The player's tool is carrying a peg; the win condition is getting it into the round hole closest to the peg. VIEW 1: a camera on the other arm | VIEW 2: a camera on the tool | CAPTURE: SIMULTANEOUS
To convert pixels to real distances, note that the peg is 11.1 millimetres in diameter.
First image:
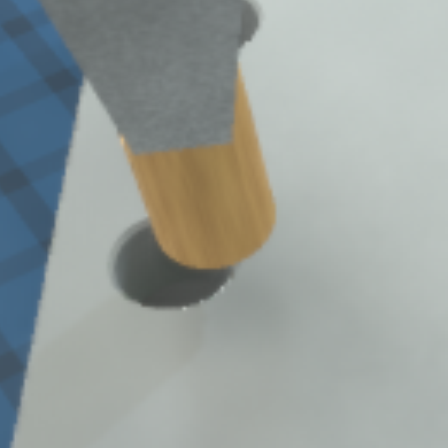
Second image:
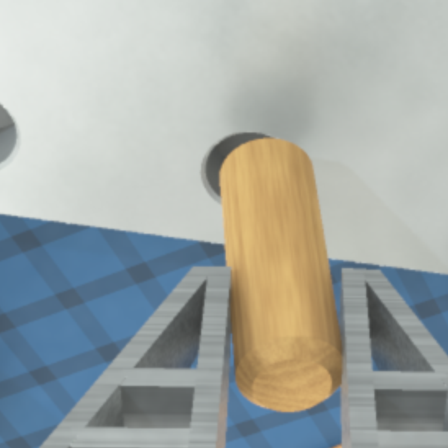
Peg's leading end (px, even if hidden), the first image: (218, 229)
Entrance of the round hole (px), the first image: (174, 259)
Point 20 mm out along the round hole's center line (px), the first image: (140, 101)
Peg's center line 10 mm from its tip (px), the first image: (197, 160)
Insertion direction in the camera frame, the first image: [0.01, 0.63, 0.78]
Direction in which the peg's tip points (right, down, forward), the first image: [0.06, 0.54, 0.84]
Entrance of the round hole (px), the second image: (251, 173)
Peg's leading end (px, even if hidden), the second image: (265, 167)
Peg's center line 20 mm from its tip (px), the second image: (279, 284)
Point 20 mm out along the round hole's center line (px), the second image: (245, 276)
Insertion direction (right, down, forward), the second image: [-0.01, -0.62, 0.78]
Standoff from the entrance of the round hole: 5.3 mm
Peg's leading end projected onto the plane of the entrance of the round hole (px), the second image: (266, 142)
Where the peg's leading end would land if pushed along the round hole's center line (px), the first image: (225, 267)

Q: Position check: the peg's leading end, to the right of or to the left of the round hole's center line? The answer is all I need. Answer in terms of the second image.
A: Right

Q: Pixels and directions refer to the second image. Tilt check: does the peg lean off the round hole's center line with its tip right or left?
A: Left

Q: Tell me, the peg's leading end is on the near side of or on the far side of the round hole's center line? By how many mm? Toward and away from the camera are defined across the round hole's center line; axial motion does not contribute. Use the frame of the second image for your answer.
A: 4.8 mm to the near side

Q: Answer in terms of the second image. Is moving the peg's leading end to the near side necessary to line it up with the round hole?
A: No

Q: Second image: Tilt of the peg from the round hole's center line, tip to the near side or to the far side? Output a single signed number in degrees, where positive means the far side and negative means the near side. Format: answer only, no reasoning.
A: -3.9

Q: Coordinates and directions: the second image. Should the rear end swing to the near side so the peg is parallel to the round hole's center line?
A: Yes
